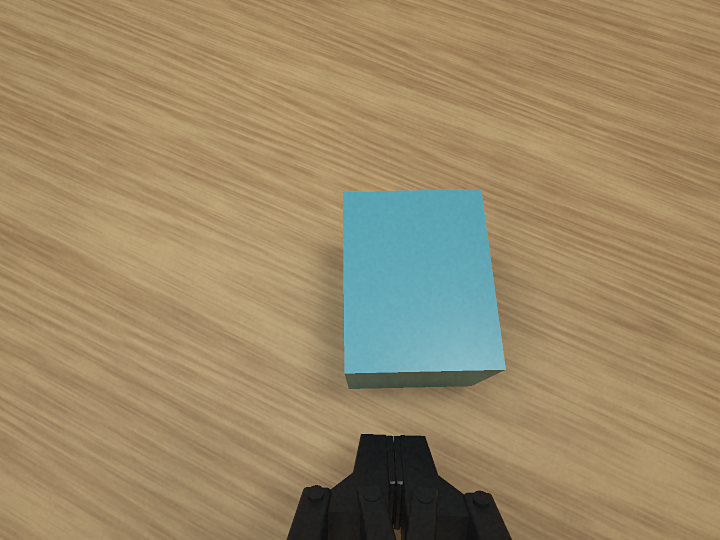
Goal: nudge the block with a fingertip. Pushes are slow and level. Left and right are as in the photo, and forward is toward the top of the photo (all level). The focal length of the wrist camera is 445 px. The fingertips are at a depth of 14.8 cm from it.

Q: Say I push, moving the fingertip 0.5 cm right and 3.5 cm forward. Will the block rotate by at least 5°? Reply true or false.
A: false

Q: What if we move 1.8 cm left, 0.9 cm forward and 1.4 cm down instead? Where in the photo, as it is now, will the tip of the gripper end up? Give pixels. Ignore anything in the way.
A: [338, 429]

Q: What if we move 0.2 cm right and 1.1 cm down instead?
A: [394, 456]

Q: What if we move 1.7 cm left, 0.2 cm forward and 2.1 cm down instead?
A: [343, 448]
